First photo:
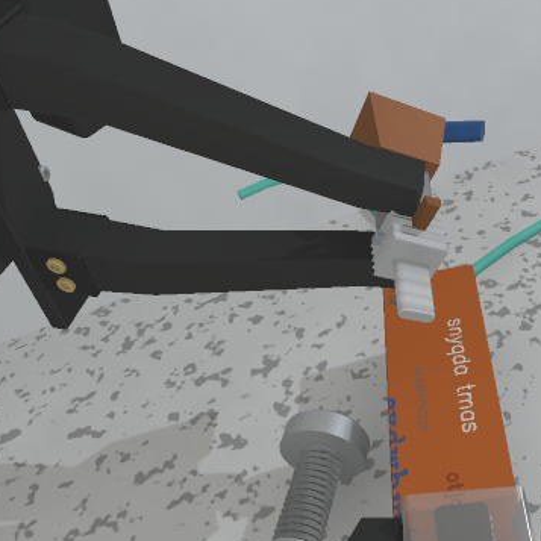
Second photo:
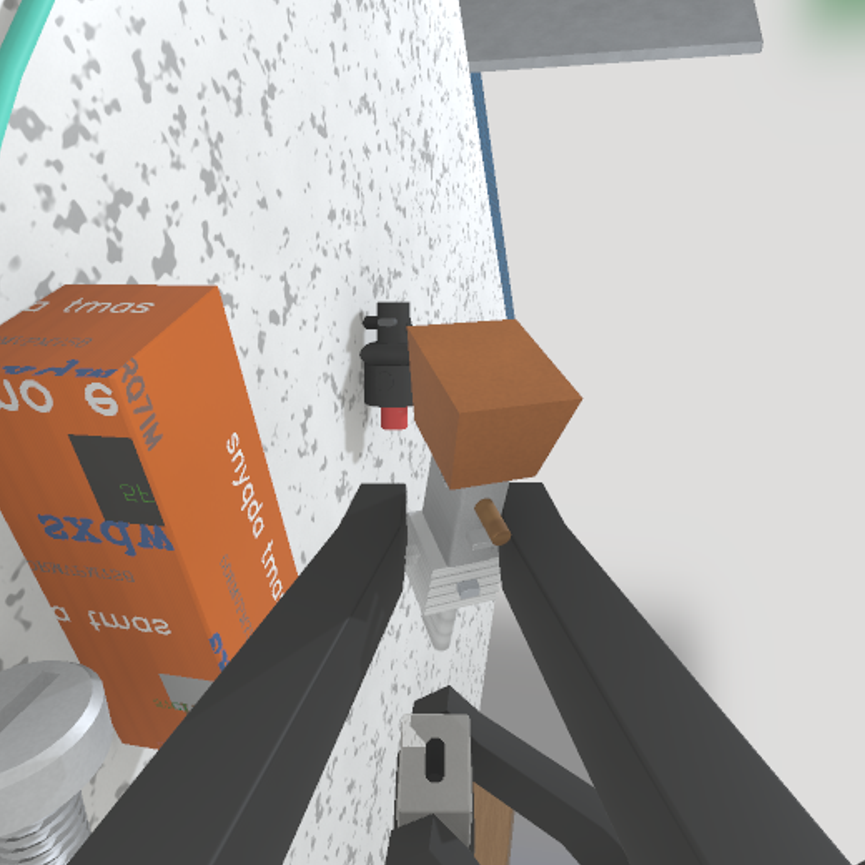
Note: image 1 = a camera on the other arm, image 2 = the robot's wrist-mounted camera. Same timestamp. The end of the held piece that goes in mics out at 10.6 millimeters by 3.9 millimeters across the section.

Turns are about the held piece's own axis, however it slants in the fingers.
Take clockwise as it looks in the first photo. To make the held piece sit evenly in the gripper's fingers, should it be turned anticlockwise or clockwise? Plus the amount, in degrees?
Anticlockwise, 21°

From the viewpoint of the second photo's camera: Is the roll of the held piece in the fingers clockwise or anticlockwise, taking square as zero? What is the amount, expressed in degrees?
Anticlockwise, 21°

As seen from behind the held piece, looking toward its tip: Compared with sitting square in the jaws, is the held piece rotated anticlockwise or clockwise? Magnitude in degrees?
Anticlockwise, 21°

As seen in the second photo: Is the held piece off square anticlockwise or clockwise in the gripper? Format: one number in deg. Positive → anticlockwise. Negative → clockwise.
21
